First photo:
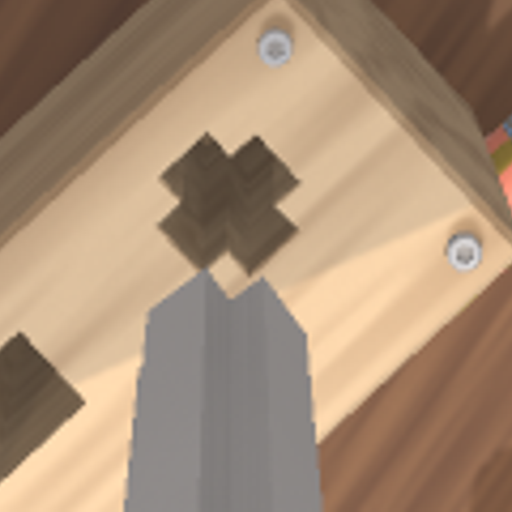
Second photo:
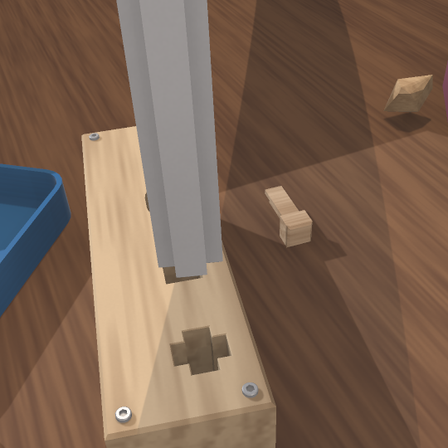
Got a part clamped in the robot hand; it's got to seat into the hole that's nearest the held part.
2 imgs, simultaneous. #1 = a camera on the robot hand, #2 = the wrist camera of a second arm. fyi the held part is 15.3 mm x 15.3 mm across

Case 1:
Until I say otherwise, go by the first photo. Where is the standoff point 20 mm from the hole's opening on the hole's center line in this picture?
(228, 278)
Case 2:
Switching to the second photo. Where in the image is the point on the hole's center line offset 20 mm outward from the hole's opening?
(195, 299)
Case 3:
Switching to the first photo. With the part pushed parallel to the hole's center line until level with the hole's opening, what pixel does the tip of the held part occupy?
(224, 209)
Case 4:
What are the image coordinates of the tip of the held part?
(222, 347)
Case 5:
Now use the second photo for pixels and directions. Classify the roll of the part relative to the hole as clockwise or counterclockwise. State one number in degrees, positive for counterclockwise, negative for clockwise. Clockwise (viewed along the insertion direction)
-6
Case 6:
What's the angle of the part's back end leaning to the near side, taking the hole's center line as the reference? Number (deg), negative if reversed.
0
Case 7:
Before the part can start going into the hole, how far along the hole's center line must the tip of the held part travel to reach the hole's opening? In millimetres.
34 mm
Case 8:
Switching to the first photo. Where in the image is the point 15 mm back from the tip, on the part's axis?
(221, 427)
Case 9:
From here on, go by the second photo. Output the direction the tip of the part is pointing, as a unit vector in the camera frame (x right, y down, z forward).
[0.07, 0.73, 0.67]
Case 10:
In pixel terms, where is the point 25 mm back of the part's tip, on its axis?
(180, 170)
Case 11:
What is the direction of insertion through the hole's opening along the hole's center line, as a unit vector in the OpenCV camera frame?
[0.07, 0.73, 0.67]
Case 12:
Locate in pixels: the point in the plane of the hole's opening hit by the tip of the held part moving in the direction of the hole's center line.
(200, 347)
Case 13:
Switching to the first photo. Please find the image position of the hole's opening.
(228, 203)
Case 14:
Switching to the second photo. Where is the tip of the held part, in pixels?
(190, 257)
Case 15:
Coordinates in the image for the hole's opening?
(200, 349)
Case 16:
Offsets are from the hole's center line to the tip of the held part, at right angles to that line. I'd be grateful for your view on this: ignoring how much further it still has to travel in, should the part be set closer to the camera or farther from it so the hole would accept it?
closer
